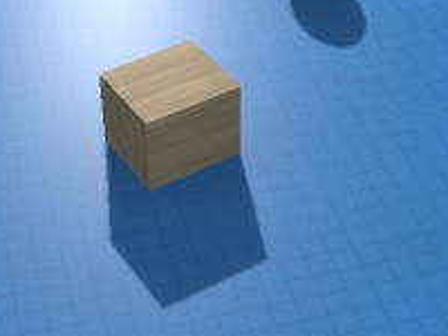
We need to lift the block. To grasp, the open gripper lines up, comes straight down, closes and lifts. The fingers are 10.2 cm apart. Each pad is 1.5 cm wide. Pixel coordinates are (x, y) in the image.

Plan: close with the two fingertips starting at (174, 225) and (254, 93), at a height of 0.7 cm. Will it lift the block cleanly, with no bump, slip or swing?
No.
